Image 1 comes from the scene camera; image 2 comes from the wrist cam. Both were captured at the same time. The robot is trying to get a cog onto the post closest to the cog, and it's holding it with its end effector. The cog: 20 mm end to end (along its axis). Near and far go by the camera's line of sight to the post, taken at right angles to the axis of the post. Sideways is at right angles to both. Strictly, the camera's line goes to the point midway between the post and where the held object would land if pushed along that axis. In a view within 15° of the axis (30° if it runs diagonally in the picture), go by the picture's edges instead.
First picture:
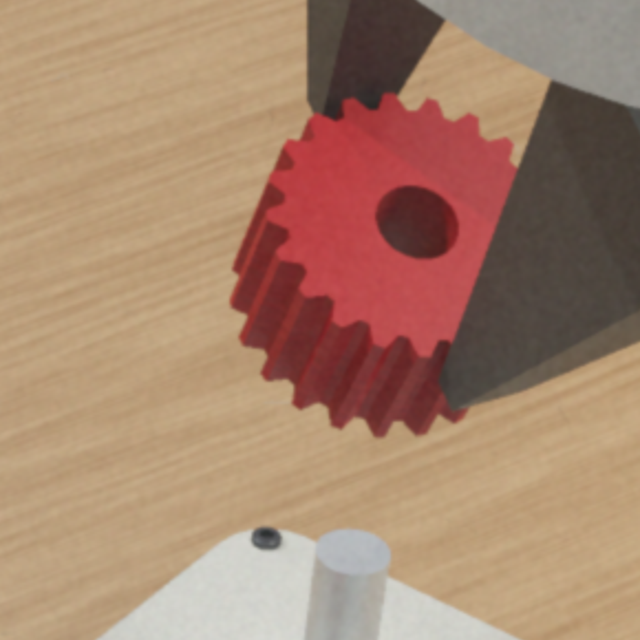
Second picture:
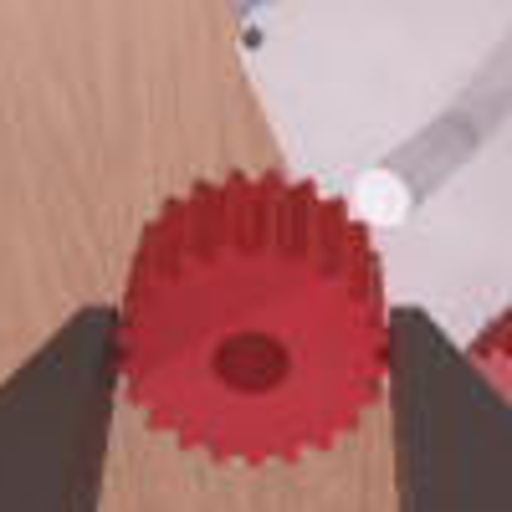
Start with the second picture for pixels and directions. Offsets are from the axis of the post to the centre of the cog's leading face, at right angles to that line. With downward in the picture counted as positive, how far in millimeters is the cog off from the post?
-2.8 mm

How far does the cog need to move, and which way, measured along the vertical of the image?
2.8 mm toward the bottom

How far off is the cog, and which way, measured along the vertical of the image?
2.8 mm toward the top

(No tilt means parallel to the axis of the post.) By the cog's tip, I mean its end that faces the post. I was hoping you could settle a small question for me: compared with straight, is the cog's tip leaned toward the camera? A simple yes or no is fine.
No

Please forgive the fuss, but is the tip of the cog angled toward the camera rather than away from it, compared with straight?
No

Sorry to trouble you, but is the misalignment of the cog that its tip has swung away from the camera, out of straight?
Yes

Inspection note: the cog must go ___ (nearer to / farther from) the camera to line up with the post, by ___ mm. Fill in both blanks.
Nearer to, 2.0 mm

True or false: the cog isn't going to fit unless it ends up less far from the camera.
True

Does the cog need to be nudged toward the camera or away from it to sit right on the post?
Toward it

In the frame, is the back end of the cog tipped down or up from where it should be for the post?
down

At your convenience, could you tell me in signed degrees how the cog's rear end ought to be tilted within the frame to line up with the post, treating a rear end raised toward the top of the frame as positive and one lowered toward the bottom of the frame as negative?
+23°

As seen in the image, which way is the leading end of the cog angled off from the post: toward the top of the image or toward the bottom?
top
